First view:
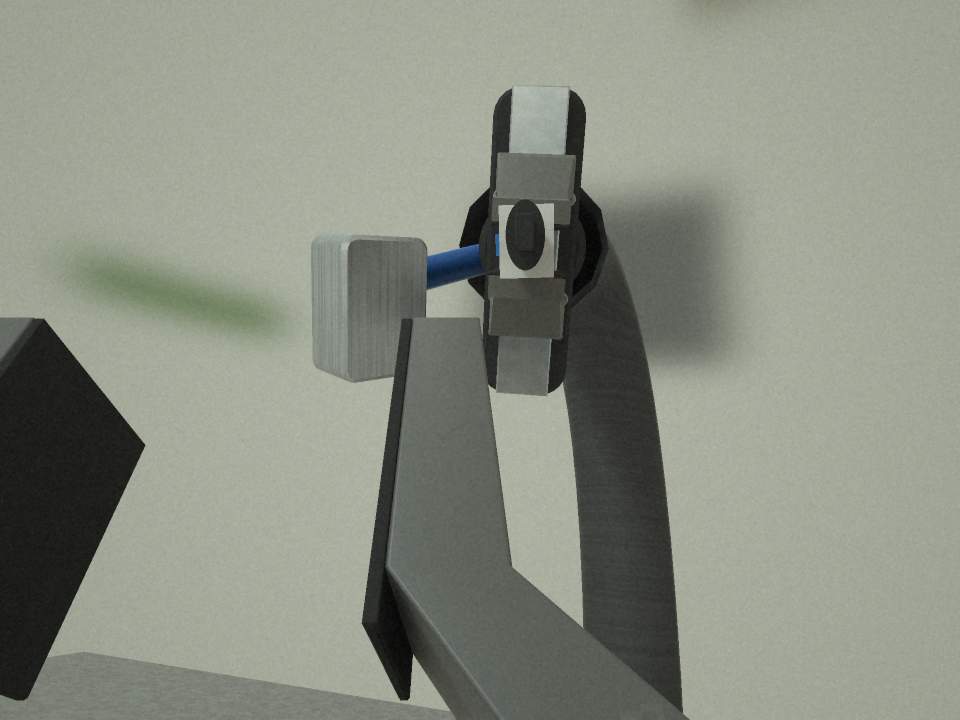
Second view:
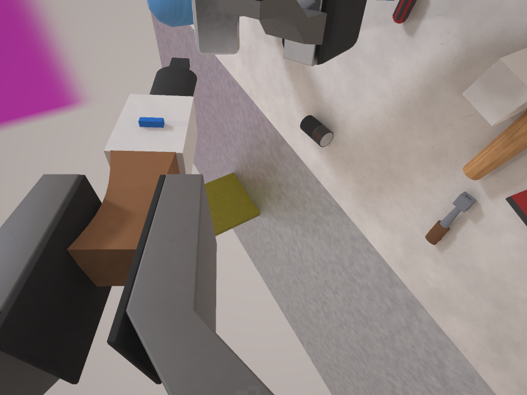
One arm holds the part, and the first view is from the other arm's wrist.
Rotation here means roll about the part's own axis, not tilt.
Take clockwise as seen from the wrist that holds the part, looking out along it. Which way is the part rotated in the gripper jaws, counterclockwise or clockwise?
clockwise
